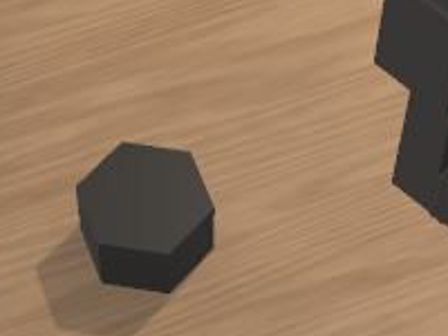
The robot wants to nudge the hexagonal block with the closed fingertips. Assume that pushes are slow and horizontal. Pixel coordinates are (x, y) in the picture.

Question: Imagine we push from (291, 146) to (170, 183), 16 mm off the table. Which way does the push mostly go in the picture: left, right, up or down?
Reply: left

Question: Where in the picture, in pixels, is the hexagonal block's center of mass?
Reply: (145, 218)

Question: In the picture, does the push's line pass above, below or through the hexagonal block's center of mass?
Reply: Above it

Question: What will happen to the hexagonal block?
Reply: It slides, and turns counterclockwise by about 20° (seen from above).
